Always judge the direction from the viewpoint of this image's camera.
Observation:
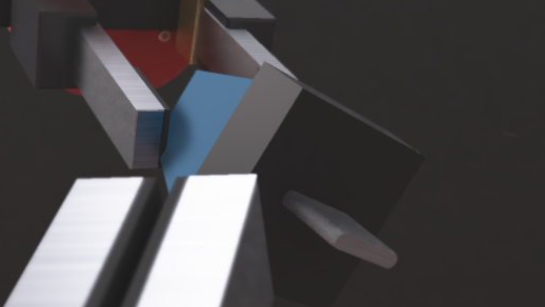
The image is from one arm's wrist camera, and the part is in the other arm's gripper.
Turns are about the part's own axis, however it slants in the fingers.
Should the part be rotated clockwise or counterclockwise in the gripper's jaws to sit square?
Counterclockwise

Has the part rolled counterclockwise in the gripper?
No
